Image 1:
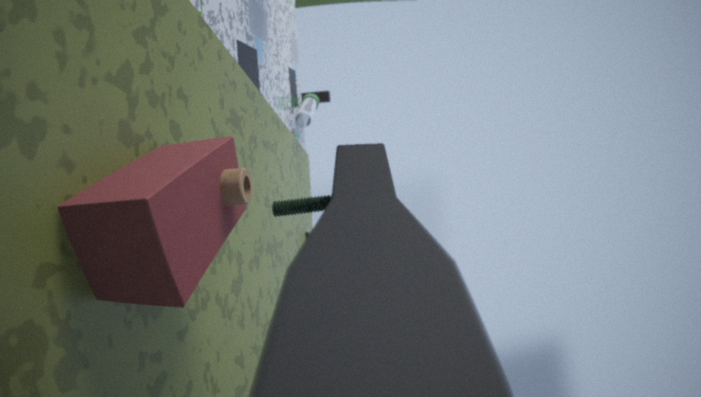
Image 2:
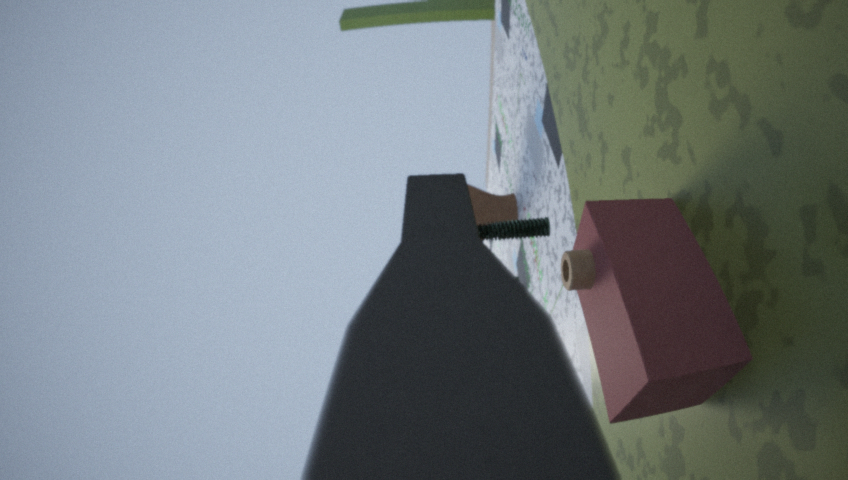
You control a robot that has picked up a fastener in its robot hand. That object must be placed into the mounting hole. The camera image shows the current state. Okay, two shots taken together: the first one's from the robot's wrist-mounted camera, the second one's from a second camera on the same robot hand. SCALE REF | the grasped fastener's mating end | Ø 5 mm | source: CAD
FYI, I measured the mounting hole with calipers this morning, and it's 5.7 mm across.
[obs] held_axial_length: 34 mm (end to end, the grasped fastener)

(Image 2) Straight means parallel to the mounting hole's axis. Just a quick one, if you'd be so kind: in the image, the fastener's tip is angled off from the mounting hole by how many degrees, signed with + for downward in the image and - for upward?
-2°

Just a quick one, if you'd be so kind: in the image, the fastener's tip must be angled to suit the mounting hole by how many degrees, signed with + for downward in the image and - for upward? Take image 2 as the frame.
+2°

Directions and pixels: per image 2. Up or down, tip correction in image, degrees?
Down 2°

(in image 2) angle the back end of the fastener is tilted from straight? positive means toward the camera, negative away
-3°

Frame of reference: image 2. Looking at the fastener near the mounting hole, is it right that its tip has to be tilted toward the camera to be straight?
No

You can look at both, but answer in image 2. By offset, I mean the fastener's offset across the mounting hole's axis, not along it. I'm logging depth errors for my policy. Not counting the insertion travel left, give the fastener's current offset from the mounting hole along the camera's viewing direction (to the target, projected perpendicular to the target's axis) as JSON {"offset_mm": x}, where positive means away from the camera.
{"offset_mm": -3.6}

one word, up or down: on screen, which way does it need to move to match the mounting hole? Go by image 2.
down

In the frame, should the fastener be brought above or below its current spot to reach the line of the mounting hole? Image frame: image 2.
Below

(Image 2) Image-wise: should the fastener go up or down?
Down
